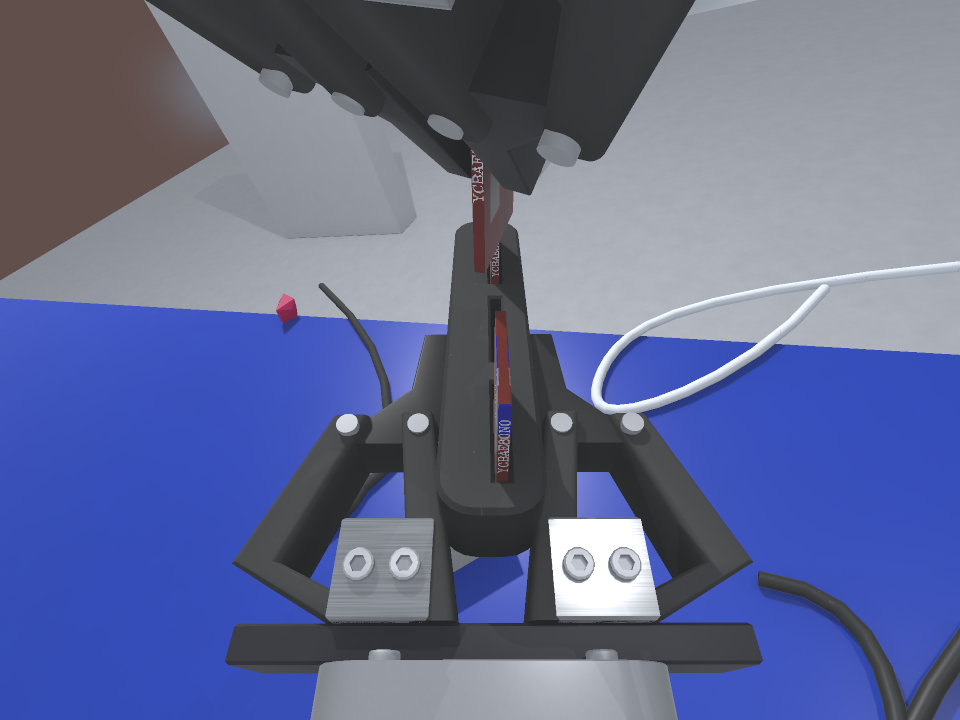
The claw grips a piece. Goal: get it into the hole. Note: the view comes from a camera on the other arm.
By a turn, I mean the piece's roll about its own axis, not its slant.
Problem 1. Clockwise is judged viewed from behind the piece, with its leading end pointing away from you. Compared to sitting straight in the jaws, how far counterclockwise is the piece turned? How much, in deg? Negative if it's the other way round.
+19
